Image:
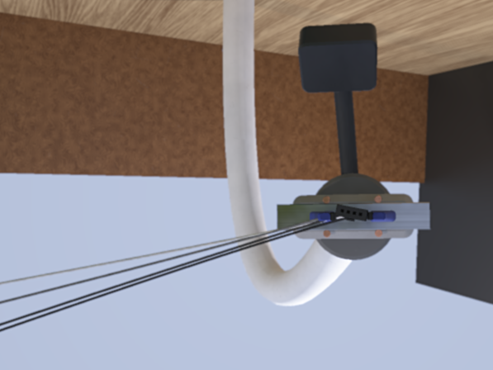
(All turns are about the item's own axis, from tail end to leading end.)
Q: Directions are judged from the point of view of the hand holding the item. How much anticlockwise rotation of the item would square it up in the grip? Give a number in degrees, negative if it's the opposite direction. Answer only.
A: -11
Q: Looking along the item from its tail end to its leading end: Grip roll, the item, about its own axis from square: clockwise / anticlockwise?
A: Anticlockwise
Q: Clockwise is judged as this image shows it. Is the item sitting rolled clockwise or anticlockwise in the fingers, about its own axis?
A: Clockwise
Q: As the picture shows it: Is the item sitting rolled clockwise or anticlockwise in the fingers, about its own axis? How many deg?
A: 11° clockwise
